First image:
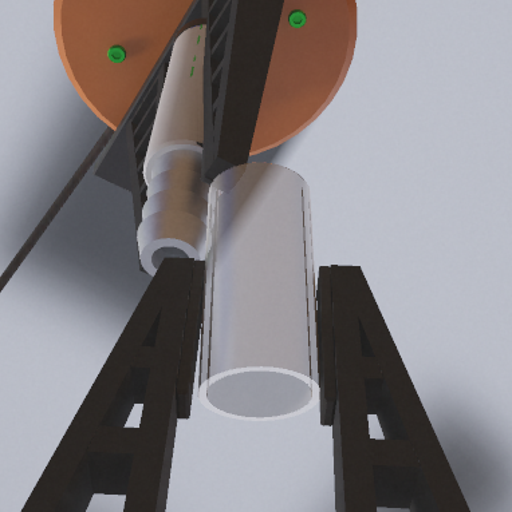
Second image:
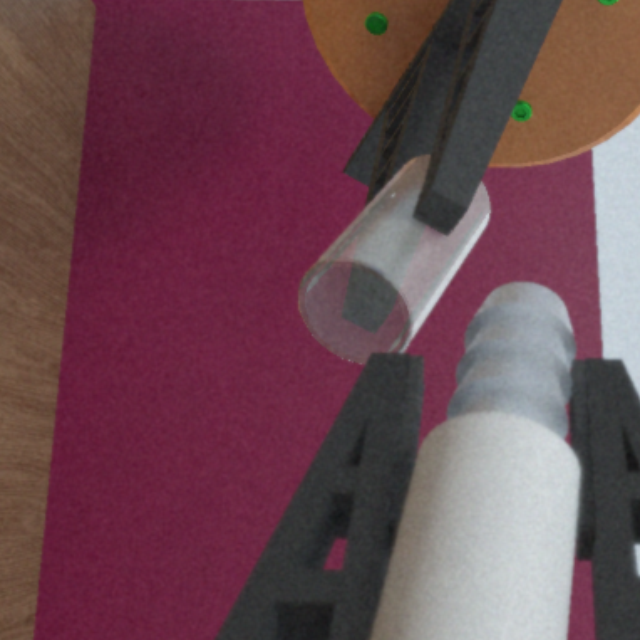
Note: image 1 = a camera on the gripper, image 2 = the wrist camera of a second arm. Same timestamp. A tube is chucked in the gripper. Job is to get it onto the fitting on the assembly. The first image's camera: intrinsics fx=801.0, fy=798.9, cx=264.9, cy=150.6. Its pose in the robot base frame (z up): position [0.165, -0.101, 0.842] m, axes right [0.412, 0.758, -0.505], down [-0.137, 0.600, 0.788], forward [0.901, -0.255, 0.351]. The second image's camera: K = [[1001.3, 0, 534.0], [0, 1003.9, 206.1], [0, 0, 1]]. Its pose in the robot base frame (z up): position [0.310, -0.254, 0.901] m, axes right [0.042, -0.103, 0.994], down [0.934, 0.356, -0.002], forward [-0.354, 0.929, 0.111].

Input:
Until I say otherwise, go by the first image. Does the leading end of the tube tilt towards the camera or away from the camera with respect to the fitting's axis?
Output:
towards
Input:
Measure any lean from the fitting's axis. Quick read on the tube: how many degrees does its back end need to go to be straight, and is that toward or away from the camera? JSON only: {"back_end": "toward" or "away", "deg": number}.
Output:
{"back_end": "toward", "deg": 12}
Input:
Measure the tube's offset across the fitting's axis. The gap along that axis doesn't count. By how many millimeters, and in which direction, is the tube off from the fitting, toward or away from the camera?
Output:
18.2 mm toward the camera
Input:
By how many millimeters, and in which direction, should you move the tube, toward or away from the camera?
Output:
18.2 mm away from the camera
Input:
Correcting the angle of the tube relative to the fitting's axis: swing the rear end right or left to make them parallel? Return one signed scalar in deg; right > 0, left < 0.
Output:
-3
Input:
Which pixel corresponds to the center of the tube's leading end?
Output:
(259, 194)
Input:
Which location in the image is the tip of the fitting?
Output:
(170, 260)
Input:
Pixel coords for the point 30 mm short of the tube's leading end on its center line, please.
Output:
(259, 372)
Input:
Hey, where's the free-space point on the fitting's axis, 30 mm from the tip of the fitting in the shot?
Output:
(143, 410)
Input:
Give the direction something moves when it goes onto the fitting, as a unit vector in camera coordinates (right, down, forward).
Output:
[0.03, -0.59, 0.81]
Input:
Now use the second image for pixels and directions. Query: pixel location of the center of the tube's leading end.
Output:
(354, 313)
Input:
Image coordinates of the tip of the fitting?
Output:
(525, 314)
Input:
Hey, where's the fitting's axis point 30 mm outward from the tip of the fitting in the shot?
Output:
(548, 178)
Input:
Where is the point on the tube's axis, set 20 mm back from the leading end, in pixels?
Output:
(411, 240)
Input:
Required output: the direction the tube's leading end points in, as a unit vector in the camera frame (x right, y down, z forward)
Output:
[-0.25, 0.44, -0.86]
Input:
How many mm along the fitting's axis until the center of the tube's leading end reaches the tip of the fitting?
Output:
1.7 mm
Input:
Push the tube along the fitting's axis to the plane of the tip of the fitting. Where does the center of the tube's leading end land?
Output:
(350, 322)
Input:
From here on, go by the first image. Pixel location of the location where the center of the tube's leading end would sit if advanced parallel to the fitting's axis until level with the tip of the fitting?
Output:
(259, 187)
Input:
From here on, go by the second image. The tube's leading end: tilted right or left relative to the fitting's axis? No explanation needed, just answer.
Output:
left
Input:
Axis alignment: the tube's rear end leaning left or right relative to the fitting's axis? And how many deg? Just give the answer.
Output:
right, 11°
